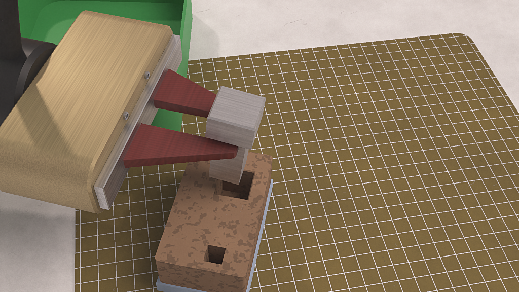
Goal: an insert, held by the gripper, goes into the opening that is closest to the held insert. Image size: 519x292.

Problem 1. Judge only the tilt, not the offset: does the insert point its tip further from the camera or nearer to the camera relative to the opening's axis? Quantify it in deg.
1 degree nearer
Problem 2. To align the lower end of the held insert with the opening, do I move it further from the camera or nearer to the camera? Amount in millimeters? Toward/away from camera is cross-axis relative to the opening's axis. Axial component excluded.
1 mm nearer
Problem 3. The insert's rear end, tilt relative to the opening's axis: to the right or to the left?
right
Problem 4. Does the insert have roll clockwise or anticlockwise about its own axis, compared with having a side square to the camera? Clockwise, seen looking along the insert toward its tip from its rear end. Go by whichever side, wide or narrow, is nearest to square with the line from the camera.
clockwise
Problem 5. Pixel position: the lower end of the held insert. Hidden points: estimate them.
x=227, y=168
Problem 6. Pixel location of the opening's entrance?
x=234, y=182
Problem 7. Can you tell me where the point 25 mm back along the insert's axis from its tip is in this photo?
x=231, y=143
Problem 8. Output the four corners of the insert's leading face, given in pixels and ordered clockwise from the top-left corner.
x=217, y=153, x=246, y=161, x=238, y=184, x=208, y=176
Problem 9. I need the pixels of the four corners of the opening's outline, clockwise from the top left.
x=221, y=166, x=254, y=172, x=247, y=199, x=213, y=193
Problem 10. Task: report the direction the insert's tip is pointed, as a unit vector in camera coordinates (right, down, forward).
[-0.14, 0.64, 0.75]
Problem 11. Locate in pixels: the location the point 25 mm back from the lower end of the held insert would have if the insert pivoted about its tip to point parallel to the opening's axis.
x=227, y=144
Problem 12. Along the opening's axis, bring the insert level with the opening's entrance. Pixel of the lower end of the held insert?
x=227, y=181
